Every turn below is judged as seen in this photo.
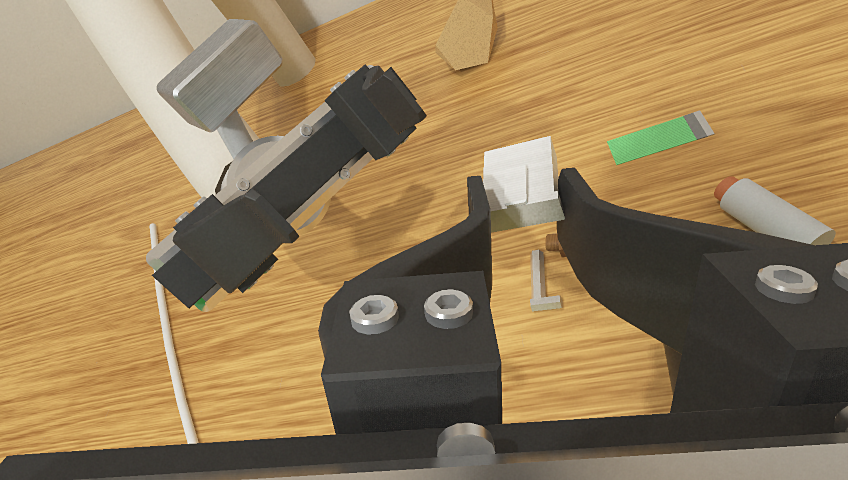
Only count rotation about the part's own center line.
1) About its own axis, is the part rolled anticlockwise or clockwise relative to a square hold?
anticlockwise
